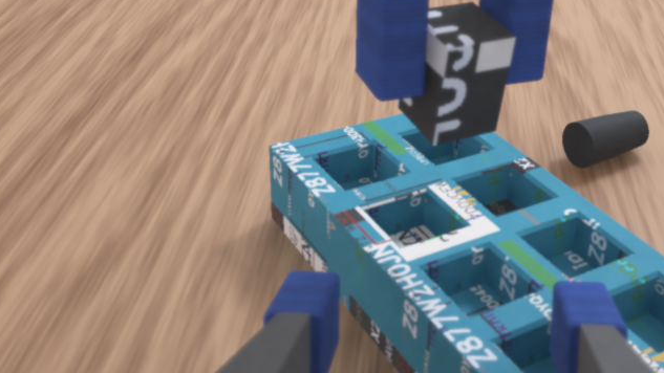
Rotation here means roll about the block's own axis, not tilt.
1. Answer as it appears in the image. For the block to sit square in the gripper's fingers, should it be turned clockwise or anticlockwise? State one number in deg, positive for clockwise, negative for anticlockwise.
8.0
